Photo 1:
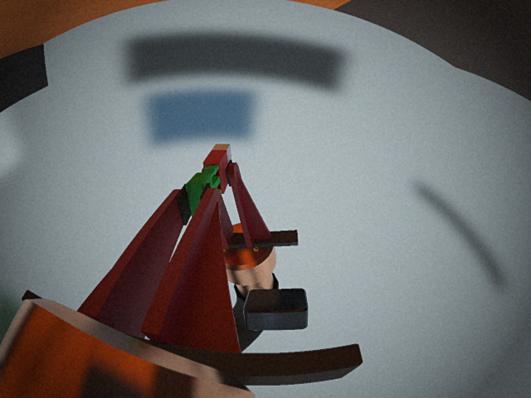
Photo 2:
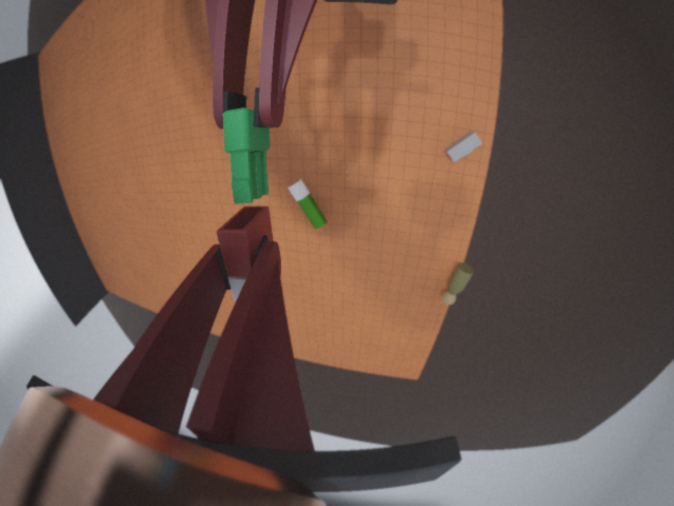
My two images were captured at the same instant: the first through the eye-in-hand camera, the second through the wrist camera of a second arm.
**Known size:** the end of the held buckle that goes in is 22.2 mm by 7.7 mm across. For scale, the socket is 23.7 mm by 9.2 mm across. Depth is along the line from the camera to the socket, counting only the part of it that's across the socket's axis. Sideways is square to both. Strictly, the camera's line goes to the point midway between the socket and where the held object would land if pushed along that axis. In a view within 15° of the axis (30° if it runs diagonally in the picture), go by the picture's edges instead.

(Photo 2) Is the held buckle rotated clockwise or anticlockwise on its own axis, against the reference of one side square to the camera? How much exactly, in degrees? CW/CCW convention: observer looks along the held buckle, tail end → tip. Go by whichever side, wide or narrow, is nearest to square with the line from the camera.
Clockwise, 24 degrees
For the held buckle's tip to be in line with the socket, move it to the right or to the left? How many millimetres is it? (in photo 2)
Left, 4.6 mm
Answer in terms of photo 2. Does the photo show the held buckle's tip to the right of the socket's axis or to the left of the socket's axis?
Right
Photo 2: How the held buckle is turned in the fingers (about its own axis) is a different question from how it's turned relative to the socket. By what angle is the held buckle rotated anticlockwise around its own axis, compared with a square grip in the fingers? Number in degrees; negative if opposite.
0
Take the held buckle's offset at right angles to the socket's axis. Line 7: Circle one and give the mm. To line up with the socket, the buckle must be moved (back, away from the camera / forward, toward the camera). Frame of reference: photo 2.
Forward, toward the camera, 2.0 mm
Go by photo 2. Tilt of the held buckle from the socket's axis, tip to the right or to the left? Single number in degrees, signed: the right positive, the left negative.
-3
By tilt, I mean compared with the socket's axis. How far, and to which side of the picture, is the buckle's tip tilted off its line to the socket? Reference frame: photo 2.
3° to the left
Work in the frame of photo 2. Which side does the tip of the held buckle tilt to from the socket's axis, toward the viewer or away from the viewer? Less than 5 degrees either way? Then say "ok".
Toward
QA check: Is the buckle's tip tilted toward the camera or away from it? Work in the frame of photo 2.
The tip is tilted 7° toward the camera.
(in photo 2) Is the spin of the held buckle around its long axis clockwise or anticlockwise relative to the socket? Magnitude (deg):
Anticlockwise, 1 degree
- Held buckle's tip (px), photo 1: (214, 179)
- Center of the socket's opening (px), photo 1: (213, 178)
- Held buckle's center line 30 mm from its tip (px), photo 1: (200, 199)
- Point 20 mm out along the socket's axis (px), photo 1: (205, 194)
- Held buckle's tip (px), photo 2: (252, 198)
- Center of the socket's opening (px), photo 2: (244, 217)
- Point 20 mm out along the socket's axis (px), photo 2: (237, 170)
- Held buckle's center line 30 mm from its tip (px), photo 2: (248, 126)
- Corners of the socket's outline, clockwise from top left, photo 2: (221, 229), (245, 207), (263, 207), (242, 229)
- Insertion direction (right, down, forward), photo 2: [0.02, 0.87, 0.50]
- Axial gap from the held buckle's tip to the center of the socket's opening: 6.7 mm
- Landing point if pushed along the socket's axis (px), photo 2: (254, 213)
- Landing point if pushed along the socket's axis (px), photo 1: (217, 174)
